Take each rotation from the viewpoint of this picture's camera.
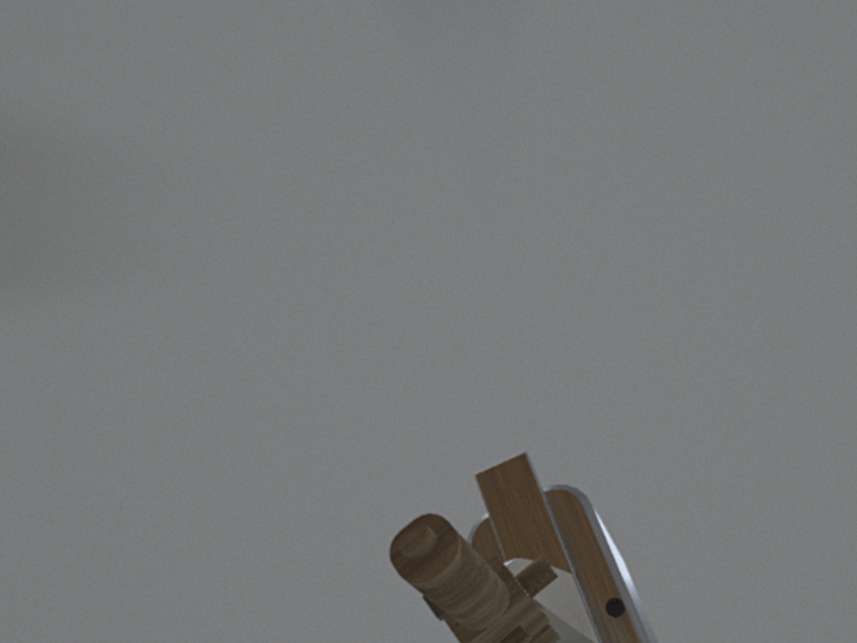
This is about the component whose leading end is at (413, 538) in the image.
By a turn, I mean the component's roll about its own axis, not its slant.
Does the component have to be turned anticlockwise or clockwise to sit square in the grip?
clockwise
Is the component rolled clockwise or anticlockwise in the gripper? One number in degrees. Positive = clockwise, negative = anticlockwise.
-17
